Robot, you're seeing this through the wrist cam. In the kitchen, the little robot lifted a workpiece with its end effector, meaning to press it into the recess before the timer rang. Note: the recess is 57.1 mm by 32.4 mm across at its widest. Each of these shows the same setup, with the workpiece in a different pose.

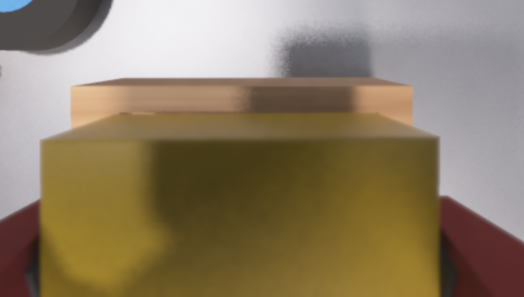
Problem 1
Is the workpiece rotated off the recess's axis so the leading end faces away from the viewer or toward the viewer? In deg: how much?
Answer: 2° away
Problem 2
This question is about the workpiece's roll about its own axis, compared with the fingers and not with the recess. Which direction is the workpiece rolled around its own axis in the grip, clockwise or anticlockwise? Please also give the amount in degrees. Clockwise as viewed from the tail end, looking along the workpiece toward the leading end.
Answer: 0°
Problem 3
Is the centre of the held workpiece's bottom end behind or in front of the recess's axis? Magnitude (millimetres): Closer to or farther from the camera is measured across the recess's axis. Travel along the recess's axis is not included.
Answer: 4.4 mm in front
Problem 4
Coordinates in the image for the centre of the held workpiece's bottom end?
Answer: (246, 179)
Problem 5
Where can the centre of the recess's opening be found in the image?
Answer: (249, 185)
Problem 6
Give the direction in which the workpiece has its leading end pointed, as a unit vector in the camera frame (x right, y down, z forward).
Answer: [-0.04, 0.00, 1.00]
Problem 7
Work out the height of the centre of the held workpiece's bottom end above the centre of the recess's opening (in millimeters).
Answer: 9.8

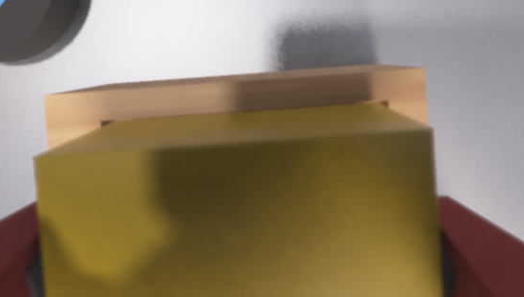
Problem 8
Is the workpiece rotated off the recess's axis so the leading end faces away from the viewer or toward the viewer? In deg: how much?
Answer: 0°
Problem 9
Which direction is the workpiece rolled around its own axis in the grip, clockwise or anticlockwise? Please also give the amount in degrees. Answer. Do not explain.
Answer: 4° anticlockwise
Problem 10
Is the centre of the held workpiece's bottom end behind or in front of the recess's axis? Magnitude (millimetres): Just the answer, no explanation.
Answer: 3.0 mm in front
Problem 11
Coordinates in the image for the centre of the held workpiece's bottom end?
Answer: (250, 177)
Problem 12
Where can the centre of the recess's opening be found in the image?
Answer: (250, 191)
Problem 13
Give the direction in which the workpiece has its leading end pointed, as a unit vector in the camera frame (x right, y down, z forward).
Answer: [0.00, -0.04, 1.00]
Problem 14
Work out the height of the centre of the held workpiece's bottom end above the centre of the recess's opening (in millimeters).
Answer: 0.8

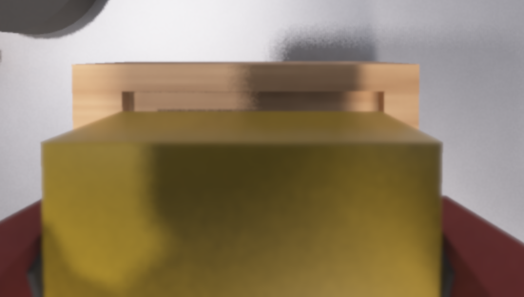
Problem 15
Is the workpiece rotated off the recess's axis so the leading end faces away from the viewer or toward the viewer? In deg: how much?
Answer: 0°
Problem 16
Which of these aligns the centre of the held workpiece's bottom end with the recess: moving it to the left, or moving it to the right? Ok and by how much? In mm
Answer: 0.0 mm
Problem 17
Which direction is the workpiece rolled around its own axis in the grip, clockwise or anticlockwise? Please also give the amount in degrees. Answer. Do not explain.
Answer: 0°
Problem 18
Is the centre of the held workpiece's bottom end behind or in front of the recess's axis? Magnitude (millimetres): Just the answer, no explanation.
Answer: 0.0 mm
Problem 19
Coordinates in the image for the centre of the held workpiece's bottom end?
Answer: (251, 177)
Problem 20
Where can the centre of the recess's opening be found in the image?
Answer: (253, 165)
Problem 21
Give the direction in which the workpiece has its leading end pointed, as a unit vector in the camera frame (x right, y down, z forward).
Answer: [0.00, -0.04, 1.00]
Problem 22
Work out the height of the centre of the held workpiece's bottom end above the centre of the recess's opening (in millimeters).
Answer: 8.7

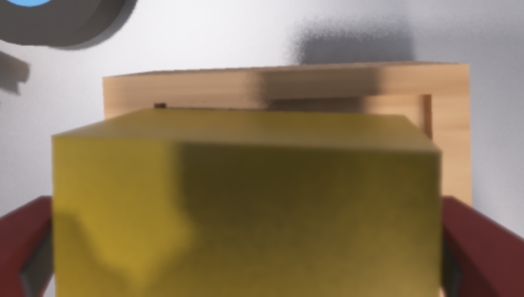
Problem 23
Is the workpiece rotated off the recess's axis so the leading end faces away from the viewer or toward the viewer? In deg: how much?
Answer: 1° toward
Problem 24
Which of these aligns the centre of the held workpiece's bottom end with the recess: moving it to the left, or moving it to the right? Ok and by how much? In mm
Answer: 5.2 mm right
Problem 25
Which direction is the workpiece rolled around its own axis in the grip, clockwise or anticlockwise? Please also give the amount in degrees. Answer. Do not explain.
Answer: 0°
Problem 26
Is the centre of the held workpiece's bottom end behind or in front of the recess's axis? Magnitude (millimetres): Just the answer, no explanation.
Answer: 0.9 mm in front
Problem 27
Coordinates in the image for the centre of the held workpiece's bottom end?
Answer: (267, 177)
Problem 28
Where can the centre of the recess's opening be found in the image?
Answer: (293, 176)
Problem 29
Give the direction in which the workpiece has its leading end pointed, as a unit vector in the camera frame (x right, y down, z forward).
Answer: [0.17, -0.04, 0.98]
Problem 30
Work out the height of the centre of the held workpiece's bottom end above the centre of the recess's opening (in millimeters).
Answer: 4.6

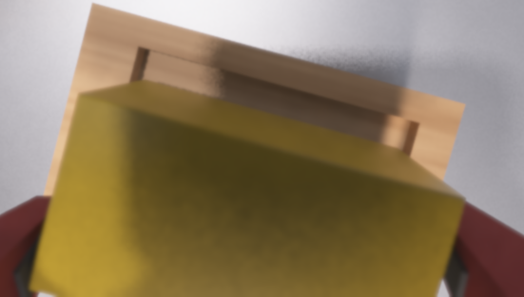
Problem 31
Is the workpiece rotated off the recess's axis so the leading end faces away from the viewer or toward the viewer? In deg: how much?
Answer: 0°
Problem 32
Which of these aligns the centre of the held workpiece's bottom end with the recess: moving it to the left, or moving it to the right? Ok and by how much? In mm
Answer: 0.4 mm right
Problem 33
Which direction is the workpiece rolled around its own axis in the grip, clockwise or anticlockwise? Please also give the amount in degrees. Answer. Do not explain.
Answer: 15° clockwise
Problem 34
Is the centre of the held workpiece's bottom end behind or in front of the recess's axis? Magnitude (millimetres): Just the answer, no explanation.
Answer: 2.7 mm behind
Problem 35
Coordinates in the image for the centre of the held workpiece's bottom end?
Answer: (254, 177)
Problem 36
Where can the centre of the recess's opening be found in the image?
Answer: (258, 163)
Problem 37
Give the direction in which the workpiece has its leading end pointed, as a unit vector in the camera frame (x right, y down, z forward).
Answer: [0.00, -0.04, 1.00]
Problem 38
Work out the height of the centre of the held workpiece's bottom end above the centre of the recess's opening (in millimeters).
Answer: 0.2

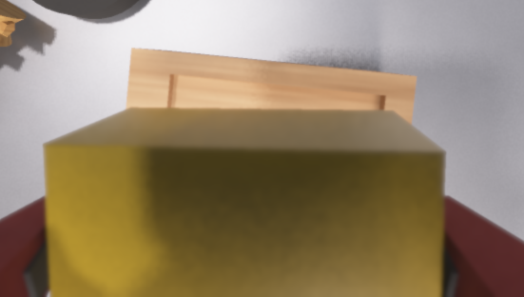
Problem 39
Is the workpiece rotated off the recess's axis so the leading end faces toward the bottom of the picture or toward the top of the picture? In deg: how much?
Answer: 3° up
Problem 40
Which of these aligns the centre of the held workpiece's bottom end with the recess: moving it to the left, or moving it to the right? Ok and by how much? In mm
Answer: 2.8 mm right
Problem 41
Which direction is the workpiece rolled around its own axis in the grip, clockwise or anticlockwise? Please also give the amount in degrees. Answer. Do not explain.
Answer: 0°
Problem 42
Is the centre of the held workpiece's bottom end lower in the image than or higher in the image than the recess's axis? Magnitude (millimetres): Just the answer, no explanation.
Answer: 0.3 mm higher
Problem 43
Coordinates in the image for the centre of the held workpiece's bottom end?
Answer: (258, 174)
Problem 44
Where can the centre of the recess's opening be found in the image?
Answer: (272, 145)
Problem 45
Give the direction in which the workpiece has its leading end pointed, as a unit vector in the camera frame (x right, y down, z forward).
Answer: [0.07, -0.08, 0.99]
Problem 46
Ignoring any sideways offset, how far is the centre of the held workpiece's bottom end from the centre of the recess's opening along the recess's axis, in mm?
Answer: Hard to tell from nearly end-on: roughly 21 to 33 mm. A look from the side would settle it.

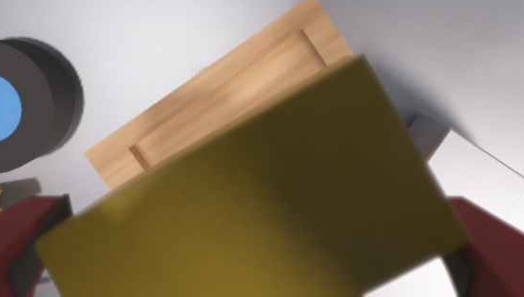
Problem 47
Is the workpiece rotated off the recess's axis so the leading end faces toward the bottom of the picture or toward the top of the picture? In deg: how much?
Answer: 4° down
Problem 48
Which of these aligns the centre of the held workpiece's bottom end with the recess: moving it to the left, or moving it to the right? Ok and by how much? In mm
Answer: 4.4 mm left
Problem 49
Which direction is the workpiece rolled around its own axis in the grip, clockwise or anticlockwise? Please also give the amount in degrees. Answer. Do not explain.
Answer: 30° anticlockwise
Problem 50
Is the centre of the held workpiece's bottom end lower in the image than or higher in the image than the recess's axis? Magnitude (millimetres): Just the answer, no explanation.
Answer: 0.5 mm lower
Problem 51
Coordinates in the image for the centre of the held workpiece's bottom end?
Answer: (264, 178)
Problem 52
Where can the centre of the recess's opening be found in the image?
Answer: (248, 137)
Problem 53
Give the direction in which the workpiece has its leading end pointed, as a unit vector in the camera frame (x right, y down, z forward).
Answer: [0.10, -0.02, 0.99]
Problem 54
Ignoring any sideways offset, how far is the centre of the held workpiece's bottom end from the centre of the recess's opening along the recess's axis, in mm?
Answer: Hard to tell from nearly end-on: roughly 24 to 36 mm. A look from the side would settle it.

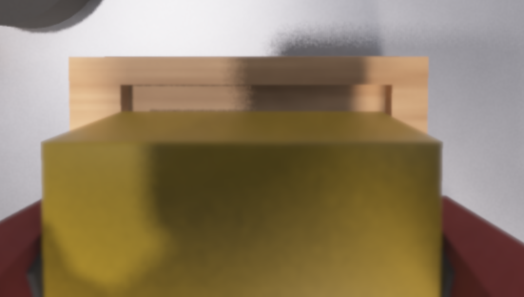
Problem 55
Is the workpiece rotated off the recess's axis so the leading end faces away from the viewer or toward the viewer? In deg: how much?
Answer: 0°
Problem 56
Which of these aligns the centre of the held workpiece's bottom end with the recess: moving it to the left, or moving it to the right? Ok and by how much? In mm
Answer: 0.5 mm right
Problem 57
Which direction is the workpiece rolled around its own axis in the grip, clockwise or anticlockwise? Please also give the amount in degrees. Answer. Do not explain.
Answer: 0°
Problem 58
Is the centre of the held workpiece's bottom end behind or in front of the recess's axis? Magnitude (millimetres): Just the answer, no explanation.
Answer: 1.7 mm behind
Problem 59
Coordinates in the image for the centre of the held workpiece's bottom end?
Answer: (251, 177)
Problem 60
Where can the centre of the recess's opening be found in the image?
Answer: (256, 161)
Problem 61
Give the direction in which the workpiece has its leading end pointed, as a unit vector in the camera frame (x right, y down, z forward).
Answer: [0.00, -0.03, 1.00]
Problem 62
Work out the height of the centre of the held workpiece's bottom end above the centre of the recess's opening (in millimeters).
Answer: 5.8
